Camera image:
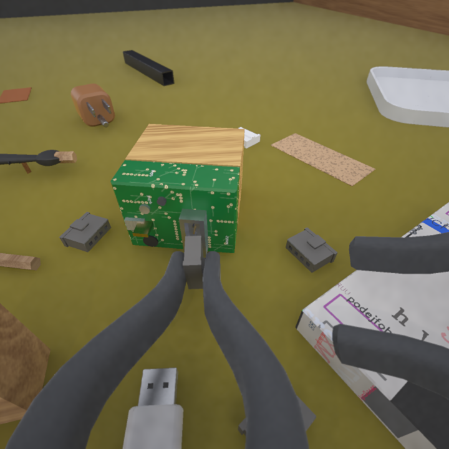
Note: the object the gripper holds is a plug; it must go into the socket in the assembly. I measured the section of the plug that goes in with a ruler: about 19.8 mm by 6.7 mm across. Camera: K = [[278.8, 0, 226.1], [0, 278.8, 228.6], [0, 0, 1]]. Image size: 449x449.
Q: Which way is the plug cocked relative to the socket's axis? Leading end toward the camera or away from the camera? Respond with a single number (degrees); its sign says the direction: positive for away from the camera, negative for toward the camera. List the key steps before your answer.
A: If it were straight, the plug would be seen about 50° from end-on
It's seen about 56° from end-on
Its rear end leans 56 - 50 = 6° away from the camera, so its leading end points toward the camera
Answer: -6
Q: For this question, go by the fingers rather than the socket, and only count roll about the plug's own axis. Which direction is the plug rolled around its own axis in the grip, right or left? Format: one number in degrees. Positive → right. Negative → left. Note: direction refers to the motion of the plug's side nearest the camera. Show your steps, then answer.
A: Across its leading end, its midline runs from [187, 248] to [202, 248]
Square in the fingers, that would run from [187, 248] to [202, 248]
So it's rolled about 0°
Answer: 0
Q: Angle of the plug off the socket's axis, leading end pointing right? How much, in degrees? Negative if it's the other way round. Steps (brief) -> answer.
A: Leading end at [195, 248]
10 mm back along its center line: [194, 267]
If it were straight, that would be at [191, 265]
The difference has a component of 3.9 px right
At about 2.31 px/mm, that's 3.9 / 2.31 = 1.7 mm
Its rear end leans asin(1.7 / 10) = 10° that way, so its leading end points left
Answer: -10
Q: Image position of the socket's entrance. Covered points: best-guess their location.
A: [193, 238]
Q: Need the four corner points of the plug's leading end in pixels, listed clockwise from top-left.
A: [185, 235], [200, 235], [203, 259], [190, 259]
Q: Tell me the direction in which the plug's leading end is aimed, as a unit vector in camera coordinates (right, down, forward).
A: [-0.04, -0.79, 0.61]
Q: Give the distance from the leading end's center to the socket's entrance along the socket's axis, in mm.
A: 4.9 mm
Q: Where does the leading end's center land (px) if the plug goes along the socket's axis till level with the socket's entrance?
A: [197, 240]
